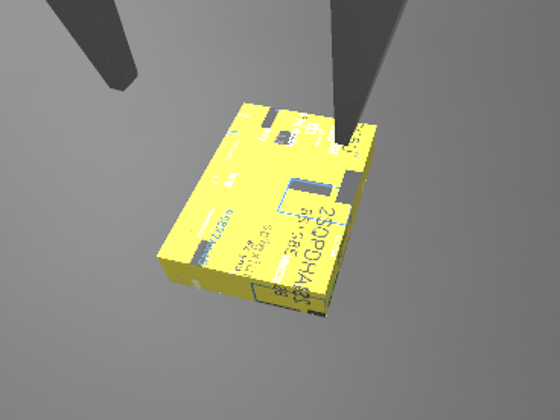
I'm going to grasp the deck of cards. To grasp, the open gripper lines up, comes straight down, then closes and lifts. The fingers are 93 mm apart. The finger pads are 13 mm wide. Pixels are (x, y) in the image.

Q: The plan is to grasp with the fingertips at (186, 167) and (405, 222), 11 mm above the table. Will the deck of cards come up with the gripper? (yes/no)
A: yes
